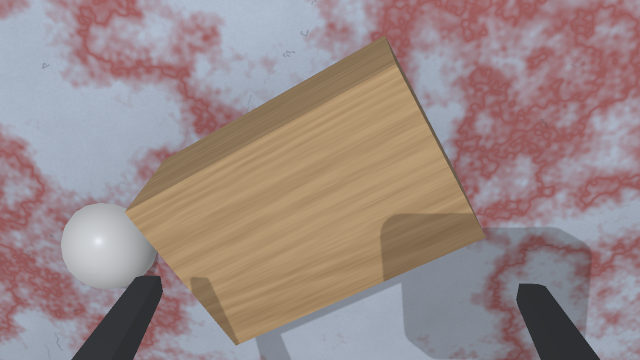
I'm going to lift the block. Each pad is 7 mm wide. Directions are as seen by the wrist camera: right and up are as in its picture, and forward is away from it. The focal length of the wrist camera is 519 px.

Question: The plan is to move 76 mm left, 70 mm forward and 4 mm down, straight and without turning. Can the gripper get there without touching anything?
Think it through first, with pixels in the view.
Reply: Path of the gripper's tip: (337, 287) to (149, 262)
Height above the table: 68 mm to 10 mm
After 46 mm, a finger hits the block at (396, 275).
Answer: No
